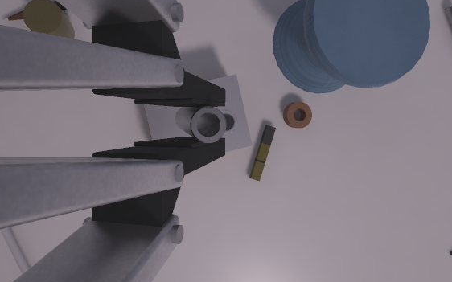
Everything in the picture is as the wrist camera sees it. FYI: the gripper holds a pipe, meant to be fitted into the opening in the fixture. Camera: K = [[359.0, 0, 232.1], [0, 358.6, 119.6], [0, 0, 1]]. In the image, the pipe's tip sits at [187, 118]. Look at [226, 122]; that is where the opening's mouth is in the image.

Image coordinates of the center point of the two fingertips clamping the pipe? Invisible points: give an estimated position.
[201, 122]
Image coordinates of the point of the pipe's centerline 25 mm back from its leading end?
[195, 120]
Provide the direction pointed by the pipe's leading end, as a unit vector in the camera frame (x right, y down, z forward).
[-0.24, -0.04, 0.97]
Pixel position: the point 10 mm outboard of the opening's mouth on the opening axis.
[228, 122]
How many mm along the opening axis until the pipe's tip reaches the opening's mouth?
Can't tell exactly from nearly end-on: probably 76 to 102 mm. A look from the side would settle it.
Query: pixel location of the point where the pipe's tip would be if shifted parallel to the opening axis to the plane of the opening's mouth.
[178, 119]
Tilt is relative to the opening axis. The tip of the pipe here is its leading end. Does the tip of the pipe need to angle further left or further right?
Further right
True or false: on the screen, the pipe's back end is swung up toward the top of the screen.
False
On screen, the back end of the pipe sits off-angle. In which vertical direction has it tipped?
Down
